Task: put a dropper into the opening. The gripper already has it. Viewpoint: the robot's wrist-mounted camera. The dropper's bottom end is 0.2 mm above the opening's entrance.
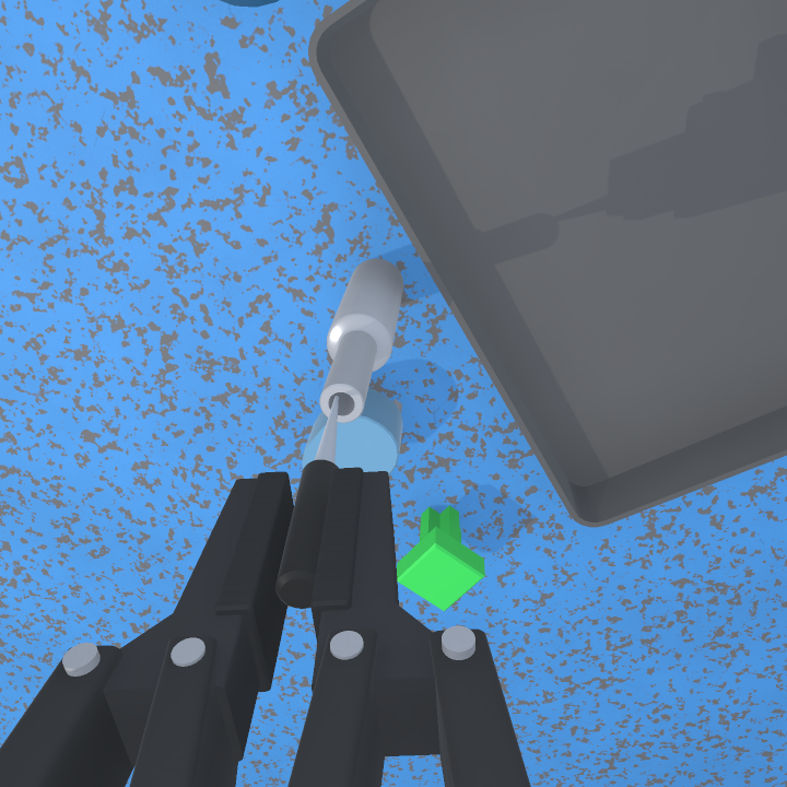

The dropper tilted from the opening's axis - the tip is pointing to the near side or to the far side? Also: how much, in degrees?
1.4 degrees to the far side
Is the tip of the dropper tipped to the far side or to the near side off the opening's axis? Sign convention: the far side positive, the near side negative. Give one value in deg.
+1.4
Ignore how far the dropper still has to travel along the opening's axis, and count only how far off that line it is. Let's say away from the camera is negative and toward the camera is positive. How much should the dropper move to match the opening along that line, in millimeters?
-1.7 mm
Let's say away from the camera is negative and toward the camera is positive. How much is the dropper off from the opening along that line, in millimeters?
+1.7 mm
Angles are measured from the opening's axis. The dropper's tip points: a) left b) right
a
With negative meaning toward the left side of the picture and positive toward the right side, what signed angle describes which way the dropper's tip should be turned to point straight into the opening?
+3.3°
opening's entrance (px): (341, 404)
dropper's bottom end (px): (336, 397)
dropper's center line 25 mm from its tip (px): (327, 447)
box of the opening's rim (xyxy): [328, 392, 354, 415]
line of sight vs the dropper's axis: 28.0 degrees
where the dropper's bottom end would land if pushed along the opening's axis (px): (336, 397)
